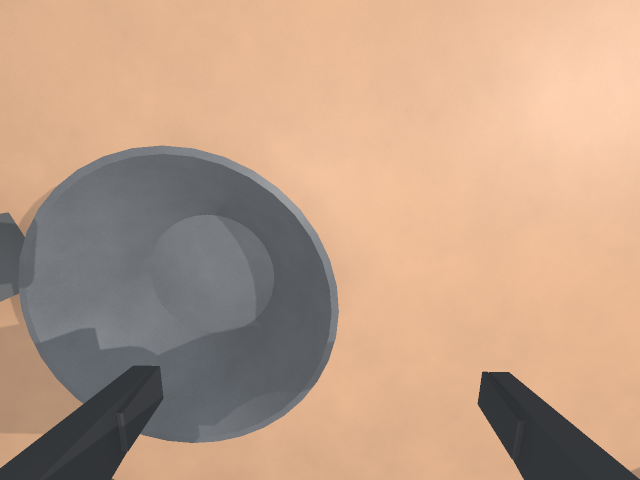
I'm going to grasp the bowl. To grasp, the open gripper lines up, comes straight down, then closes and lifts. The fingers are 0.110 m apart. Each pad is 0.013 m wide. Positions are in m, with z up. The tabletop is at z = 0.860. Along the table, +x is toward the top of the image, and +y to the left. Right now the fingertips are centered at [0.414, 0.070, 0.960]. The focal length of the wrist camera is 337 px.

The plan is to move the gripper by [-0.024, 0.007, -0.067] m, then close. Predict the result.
It swings in the fingers, since they grip too far from its center of mass.

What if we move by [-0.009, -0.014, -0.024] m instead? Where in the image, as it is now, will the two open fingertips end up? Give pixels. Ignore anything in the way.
[223, 364] and [484, 368]

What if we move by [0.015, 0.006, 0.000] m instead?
[139, 342] and [465, 347]
